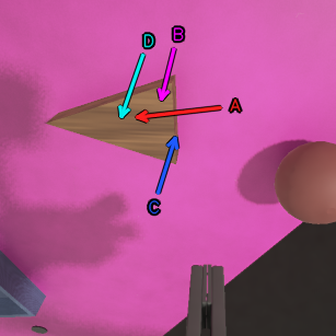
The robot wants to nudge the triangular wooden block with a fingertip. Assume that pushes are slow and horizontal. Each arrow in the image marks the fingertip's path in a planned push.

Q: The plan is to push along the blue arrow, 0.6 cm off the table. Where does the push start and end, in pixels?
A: From [158, 192] to [175, 138]

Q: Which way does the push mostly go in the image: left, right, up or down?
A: up

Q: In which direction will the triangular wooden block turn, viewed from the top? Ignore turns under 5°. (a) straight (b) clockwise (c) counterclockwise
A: c
